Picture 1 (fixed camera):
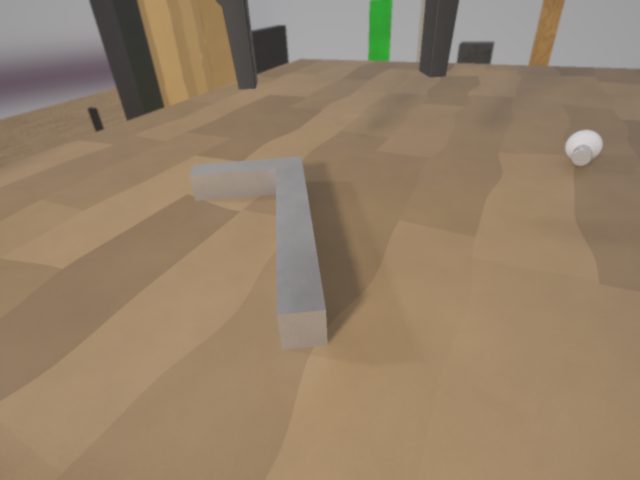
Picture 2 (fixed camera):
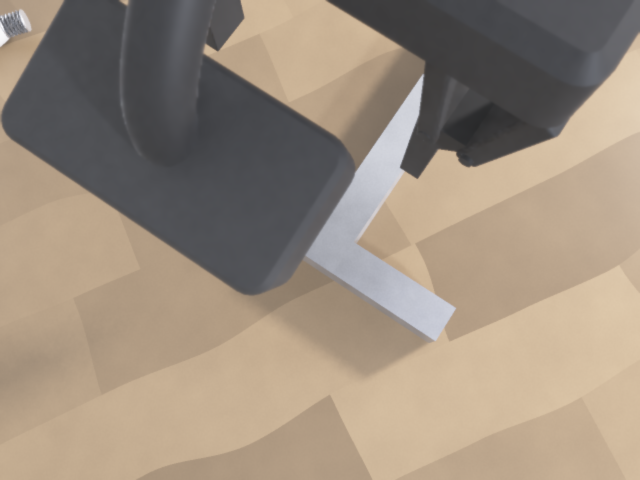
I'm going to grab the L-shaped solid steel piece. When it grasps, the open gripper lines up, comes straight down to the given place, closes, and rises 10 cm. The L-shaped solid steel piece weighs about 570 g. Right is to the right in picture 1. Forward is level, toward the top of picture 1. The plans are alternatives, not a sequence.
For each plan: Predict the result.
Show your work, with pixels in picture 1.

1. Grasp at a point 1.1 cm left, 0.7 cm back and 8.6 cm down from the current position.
Open fingertips: [256, 234] and [395, 223]
Their height above the table: -0.8 cm
Way in: a finger hits the table at [399, 219].
Answer: A finger hits the table on the way in.

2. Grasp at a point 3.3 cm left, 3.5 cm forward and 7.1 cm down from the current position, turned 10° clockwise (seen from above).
Open fingertips: [231, 179] and [355, 179]
Their height above the table: 0.8 cm
Way in: a finger hits the L-shaped solid steel piece at [224, 170].
Answer: A finger hits the L-shaped solid steel piece on the way in.

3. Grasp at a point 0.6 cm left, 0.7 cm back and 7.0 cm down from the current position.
Open fingertips: [260, 211] and [404, 199]
Their height above the table: 0.9 cm
Way in: clear.
The fingers overlap it by 1.0 cm from their tips.
Width at the pads: 1.7 cm
Once gripped, the pads press on it head-on.
Weight: about 570 g
Center of mass: [276, 211], 1.0 cm horizontally from the middle of where it's gripped
The pads can hold that.
Answer: It's held firmly, and lifts cleanly.

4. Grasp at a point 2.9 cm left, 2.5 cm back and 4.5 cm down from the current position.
Open fingertips: [207, 187] and [371, 175]
Their height above the table: 3.3 cm
Way in: clear.
Between the pads: nothing. They close 1.4 cm short of it.
Answer: The fingers miss it, and close on air.

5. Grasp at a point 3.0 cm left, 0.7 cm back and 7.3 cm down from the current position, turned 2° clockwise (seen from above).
Open fingertips: [221, 215] and [364, 206]
Their height above the table: 0.6 cm
Way in: clear.
The fingers overlap it by 1.3 cm from their tips.
Width at the pads: 1.8 cm
Once gripped, the pads press on it head-on.
Weight: about 570 g
Center of mass: [276, 211], 1.1 cm horizontally from the middle of where it's gripped
The pads can hold that.
Answer: It's held firmly, and lifts cleanly.

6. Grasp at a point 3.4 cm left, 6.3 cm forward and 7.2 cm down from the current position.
Open fingertips: [235, 169] and [350, 161]
Their height above the table: 0.7 cm
Way in: clear.
Between the pads: nothing. They close 0.6 cm to the side of it.
Answer: The fingers miss it, and close on air.
